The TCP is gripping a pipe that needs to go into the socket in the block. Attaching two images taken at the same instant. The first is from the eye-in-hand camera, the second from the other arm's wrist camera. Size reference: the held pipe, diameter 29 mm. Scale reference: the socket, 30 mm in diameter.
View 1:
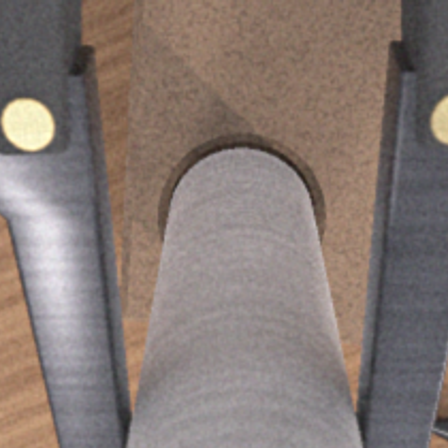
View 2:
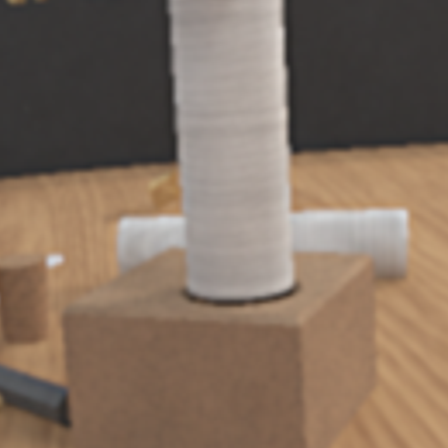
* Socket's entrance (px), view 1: (241, 220)
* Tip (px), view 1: (240, 222)
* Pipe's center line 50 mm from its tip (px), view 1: (242, 327)
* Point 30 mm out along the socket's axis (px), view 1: (241, 276)
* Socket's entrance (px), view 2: (241, 289)
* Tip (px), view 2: (240, 284)
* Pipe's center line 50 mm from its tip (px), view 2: (230, 105)
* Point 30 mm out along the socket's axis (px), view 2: (235, 183)
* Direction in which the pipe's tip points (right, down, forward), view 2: [0.04, 0.94, 0.33]
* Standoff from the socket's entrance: 1.4 mm
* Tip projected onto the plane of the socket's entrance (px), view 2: (240, 289)
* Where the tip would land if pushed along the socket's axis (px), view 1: (240, 220)
